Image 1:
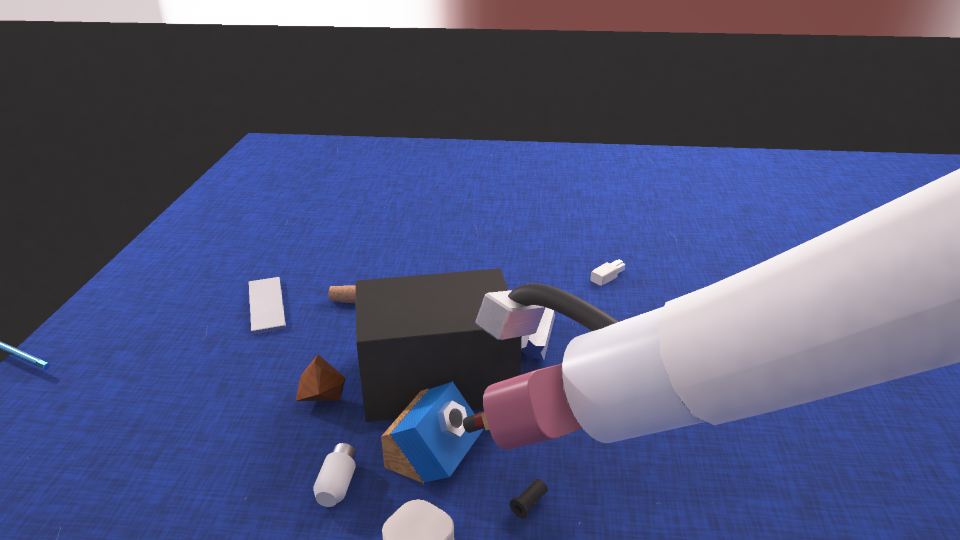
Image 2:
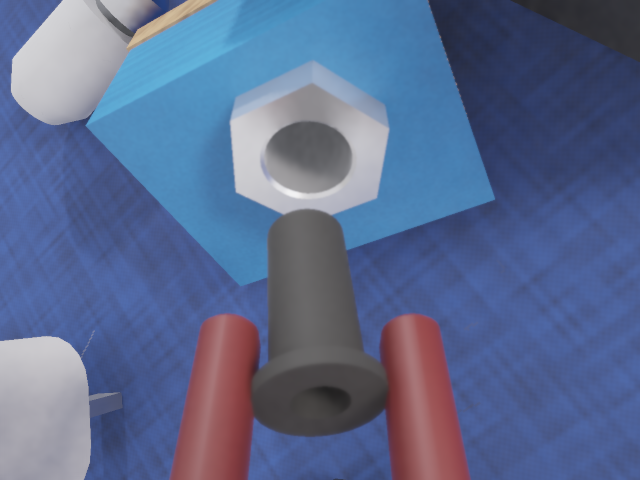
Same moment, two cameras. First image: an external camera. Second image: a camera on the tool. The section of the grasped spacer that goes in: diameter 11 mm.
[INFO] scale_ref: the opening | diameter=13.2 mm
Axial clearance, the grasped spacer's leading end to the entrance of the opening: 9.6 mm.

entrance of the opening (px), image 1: (456, 418)
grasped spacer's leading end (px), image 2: (305, 238)
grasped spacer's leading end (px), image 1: (468, 425)
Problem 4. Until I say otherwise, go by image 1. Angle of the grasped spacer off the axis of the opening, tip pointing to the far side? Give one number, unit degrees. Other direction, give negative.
-4.7
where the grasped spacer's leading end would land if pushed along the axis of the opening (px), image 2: (306, 195)
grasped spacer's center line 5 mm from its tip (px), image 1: (473, 423)
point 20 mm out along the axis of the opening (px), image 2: (305, 261)
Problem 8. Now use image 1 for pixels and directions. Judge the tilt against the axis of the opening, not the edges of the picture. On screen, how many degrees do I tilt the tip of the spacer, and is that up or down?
2.9°, up
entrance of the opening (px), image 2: (308, 162)
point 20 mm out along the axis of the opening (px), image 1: (476, 412)
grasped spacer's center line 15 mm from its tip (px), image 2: (313, 320)
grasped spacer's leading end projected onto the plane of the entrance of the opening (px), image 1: (458, 427)
